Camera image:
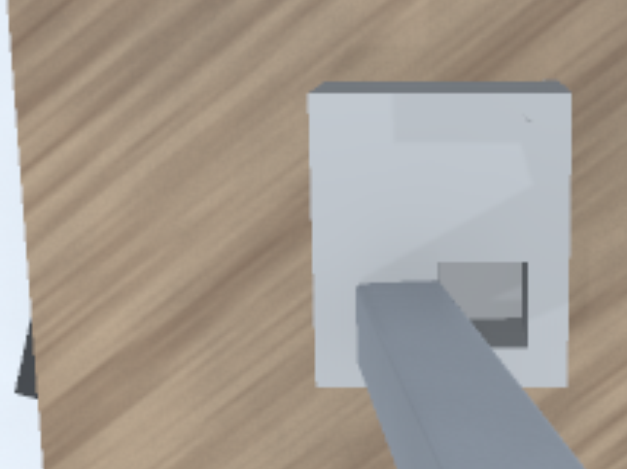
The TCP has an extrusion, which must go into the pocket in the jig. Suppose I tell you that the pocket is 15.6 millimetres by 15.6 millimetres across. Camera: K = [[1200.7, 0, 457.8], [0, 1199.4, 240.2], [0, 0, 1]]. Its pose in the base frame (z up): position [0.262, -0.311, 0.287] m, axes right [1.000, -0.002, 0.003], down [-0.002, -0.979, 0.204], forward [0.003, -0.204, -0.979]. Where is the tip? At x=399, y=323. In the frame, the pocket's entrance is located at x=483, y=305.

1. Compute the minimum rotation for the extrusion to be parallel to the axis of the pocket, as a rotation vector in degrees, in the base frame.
[1, -11, 0]

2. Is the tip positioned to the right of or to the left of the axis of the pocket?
left

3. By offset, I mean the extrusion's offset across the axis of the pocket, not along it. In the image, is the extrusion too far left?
Yes

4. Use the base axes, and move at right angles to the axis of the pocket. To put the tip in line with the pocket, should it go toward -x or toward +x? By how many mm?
+x, 14.7 mm

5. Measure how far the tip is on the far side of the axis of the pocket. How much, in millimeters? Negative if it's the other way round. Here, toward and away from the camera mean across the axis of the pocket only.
3.4

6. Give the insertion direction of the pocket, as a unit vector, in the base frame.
[0.00, 0.00, -1.00]

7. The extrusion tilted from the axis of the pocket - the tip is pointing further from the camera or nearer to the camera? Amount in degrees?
further, 1.1 degrees
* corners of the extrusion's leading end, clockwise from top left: x=355, y=283, x=441, y=279, x=441, y=362, x=357, y=367
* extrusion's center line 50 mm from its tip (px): x=451, y=418
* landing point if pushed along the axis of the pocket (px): x=399, y=321
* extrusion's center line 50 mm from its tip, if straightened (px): x=382, y=425
